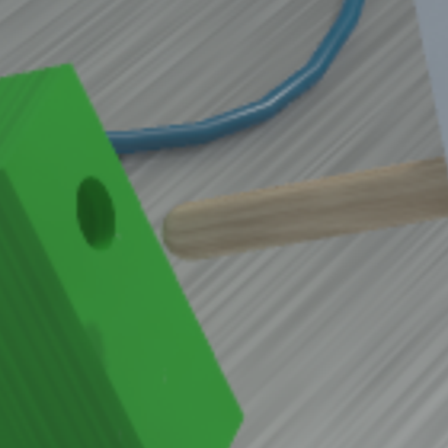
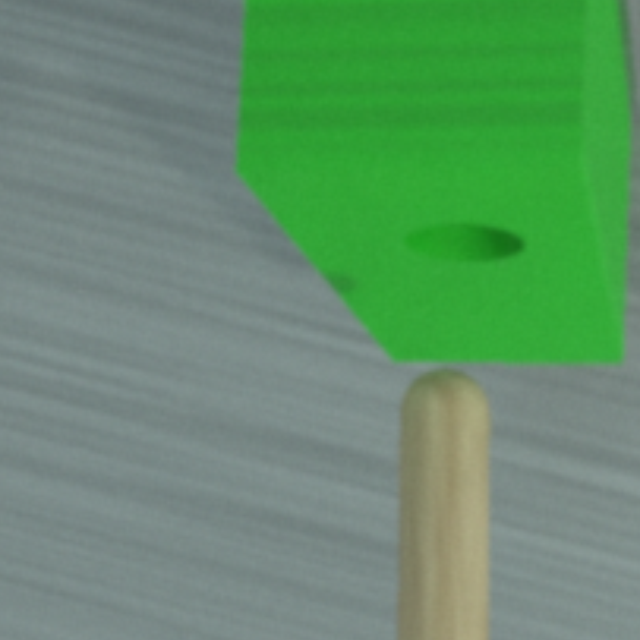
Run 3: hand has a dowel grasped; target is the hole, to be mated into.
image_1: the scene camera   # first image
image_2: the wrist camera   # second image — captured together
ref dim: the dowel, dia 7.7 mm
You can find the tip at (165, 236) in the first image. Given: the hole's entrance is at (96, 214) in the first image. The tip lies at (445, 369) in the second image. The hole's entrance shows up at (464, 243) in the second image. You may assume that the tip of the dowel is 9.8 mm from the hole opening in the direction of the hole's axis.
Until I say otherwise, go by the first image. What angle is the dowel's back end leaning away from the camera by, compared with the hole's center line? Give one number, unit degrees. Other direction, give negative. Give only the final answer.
2.0
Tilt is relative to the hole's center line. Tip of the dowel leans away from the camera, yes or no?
No
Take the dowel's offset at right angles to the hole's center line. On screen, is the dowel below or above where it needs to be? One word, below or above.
below
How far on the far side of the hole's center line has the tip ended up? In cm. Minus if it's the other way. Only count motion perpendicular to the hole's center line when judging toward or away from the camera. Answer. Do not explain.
0.0
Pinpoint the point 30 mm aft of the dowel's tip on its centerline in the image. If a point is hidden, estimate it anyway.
(369, 200)
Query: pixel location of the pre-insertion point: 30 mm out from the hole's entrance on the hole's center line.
(291, 178)
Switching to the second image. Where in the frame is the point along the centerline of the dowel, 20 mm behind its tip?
(443, 602)
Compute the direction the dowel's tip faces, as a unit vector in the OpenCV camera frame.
[0.01, -1.00, 0.07]
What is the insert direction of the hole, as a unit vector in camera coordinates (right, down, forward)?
[0.04, -1.00, 0.09]
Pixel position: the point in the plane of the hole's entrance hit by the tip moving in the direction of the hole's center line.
(449, 258)
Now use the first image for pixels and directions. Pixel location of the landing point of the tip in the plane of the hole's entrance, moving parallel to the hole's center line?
(103, 246)
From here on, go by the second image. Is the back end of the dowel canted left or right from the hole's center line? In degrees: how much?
Right, 1.9°
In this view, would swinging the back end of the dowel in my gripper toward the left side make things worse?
No
